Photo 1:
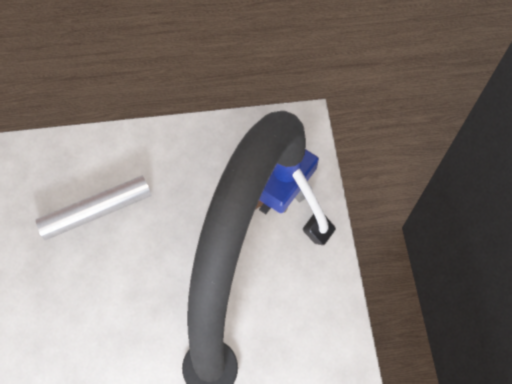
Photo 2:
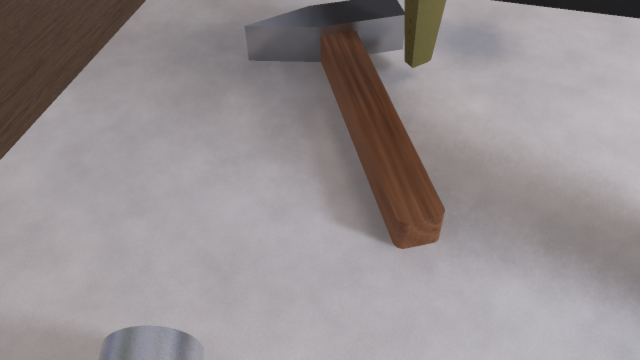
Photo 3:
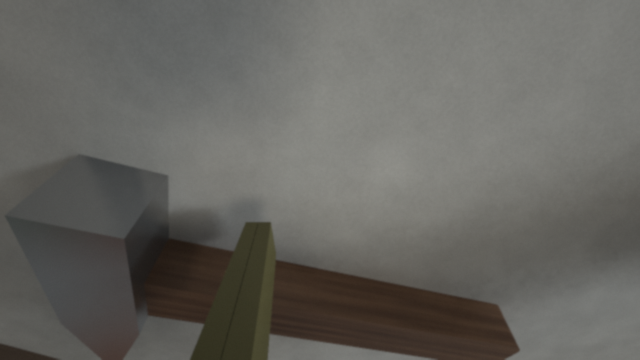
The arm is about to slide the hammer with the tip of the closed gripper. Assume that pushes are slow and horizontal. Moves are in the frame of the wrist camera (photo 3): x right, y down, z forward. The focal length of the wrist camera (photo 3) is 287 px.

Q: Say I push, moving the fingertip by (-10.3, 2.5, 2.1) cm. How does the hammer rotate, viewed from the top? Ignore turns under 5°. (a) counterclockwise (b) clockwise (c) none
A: a

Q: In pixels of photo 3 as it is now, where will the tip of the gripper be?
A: (23, 284)

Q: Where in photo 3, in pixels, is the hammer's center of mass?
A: (141, 276)

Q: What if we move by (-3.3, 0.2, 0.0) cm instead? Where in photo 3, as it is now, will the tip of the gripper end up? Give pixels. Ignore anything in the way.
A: (164, 242)

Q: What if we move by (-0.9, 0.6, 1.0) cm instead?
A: (244, 246)
